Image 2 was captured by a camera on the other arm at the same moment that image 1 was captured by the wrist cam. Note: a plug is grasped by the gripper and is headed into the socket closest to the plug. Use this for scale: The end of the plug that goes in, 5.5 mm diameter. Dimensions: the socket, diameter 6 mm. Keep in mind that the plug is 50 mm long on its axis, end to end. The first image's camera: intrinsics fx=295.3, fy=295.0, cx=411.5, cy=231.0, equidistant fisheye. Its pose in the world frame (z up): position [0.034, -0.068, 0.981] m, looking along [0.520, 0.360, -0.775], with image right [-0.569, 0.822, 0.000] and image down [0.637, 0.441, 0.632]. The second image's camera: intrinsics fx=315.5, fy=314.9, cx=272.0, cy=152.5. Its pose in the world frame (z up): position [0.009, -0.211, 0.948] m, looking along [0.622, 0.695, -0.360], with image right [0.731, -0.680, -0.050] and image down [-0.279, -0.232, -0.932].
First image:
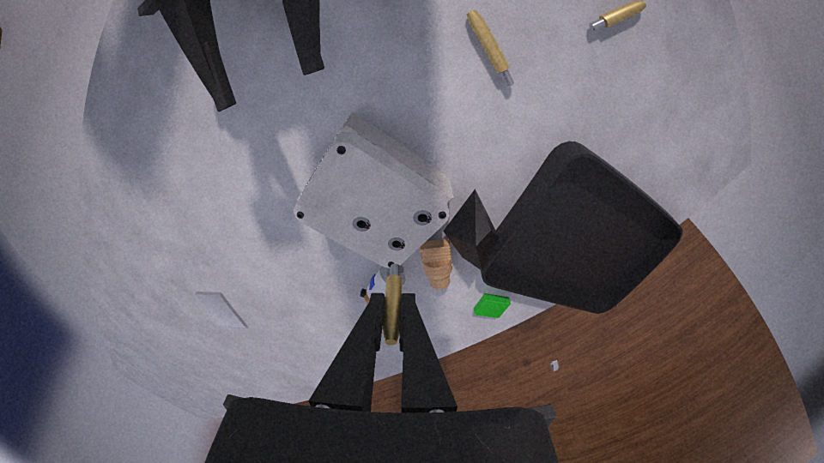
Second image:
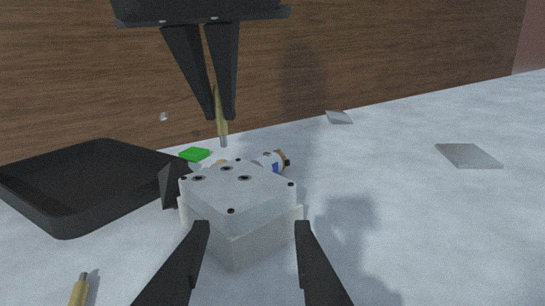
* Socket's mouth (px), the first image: (396, 244)
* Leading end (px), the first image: (395, 265)
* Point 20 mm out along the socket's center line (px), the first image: (395, 267)
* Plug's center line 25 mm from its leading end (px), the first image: (393, 300)
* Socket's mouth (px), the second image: (226, 168)
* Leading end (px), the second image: (224, 146)
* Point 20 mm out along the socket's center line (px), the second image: (224, 145)
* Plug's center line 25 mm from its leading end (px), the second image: (220, 116)
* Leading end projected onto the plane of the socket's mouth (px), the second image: (226, 168)
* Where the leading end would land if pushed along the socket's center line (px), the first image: (396, 244)
